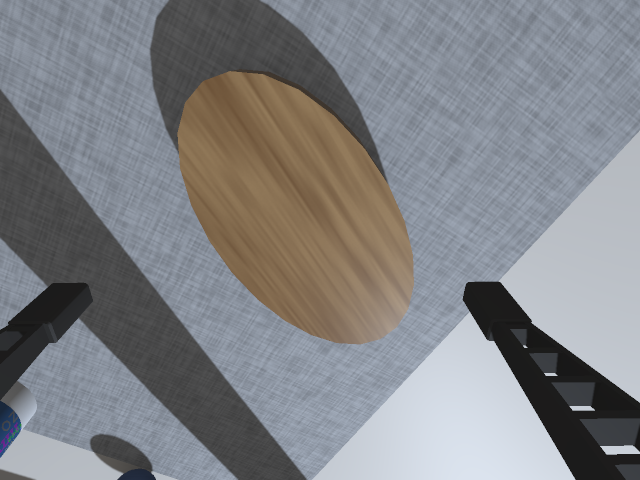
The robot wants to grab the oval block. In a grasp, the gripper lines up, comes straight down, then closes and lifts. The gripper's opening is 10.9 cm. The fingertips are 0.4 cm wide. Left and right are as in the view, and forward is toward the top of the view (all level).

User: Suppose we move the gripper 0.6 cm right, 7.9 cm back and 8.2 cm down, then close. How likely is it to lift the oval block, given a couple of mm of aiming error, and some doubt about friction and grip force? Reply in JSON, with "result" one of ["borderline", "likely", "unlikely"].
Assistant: {"result": "unlikely"}

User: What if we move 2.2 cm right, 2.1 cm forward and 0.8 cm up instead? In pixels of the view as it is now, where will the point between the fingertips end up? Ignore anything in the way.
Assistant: (361, 240)

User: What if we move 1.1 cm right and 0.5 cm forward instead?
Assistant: (316, 276)
